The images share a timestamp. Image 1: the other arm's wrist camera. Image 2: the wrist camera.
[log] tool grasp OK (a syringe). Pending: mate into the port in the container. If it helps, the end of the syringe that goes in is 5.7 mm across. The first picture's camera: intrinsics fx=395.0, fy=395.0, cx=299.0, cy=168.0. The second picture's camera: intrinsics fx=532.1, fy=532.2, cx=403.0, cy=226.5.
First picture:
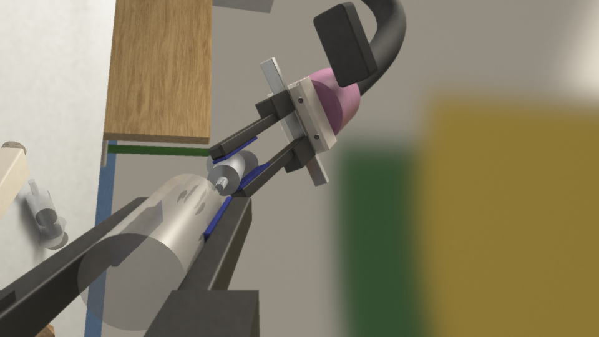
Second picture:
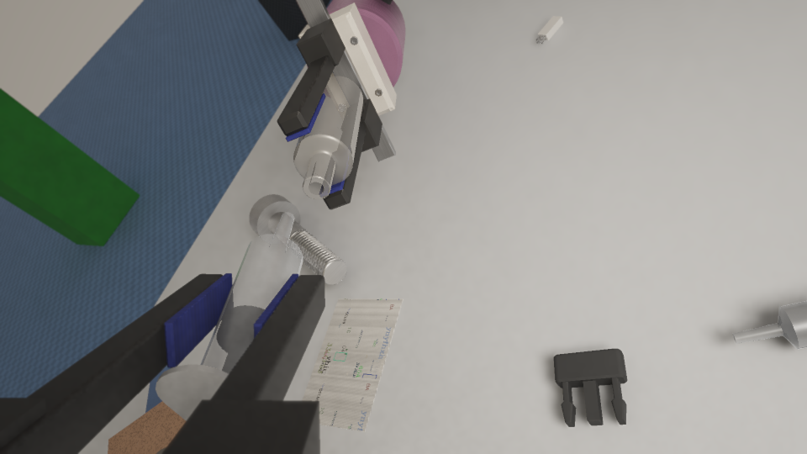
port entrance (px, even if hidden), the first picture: x=199, y=191
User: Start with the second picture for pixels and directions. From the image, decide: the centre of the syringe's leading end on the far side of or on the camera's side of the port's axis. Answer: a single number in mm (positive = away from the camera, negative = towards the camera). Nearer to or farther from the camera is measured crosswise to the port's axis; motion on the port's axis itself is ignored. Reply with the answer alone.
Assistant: -0.6
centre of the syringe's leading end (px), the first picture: x=219, y=188
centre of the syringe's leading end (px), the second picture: x=288, y=217
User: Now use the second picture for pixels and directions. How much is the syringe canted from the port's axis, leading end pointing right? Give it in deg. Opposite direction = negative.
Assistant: 1
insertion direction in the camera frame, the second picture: [0.01, -0.60, 0.80]
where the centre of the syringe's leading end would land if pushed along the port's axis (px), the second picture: x=298, y=182
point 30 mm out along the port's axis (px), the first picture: x=210, y=176
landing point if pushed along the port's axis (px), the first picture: x=211, y=201
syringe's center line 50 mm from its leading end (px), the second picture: x=252, y=323
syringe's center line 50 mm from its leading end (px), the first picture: x=228, y=171
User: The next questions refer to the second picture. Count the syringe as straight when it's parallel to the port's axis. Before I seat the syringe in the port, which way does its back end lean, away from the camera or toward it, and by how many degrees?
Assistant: Away from the camera, by 2 degrees.
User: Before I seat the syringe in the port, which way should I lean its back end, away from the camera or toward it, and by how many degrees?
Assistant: Toward the camera, by 2 degrees.
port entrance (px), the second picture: x=316, y=188
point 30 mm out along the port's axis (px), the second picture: x=304, y=234
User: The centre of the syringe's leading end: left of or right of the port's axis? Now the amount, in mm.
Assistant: left, 7.2 mm
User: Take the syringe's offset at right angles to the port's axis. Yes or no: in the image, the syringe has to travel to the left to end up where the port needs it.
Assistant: No
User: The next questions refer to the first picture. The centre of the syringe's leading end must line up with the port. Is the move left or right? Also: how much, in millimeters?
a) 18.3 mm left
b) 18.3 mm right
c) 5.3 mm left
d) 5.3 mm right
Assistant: c
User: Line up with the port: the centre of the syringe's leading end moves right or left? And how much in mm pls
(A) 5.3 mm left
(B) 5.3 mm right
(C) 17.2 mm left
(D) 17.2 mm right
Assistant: A
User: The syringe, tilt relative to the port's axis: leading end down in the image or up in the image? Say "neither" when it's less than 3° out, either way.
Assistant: neither
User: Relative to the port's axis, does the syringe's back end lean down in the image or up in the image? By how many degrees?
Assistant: down, 2°
